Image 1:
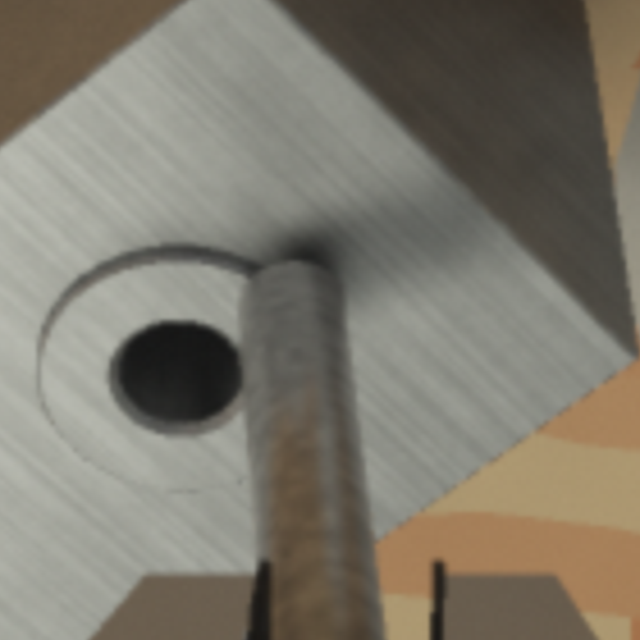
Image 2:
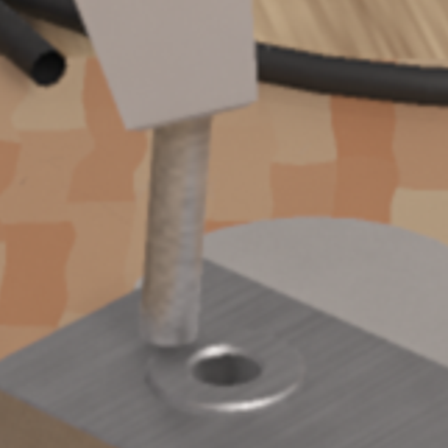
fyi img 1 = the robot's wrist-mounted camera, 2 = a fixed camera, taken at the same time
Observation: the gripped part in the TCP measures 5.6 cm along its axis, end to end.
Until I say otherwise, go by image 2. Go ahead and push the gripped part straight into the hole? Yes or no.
No. Swing the gripped part's back end 4.3° left and 5.8° toward the camera, pivoting on its tip. Move the gripped part 7.1 mm right and 7.0 mm toward the camera. Then guide it straight in.
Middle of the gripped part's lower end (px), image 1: (291, 303)
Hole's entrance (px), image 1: (180, 378)
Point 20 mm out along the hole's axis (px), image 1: (156, 582)
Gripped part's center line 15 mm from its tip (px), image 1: (306, 463)
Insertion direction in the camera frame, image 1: [-0.03, -0.41, 0.91]
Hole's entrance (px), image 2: (225, 366)
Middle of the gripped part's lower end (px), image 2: (167, 334)
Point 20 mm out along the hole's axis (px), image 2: (224, 221)
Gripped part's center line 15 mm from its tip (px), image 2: (175, 222)
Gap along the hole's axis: 0.6 mm
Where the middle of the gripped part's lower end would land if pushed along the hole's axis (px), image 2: (167, 338)
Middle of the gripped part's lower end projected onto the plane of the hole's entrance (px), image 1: (291, 298)
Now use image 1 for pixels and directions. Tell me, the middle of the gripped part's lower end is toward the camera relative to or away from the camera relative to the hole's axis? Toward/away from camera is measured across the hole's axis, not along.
Toward
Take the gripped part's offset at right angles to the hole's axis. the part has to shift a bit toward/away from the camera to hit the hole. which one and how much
away, 7.2 mm
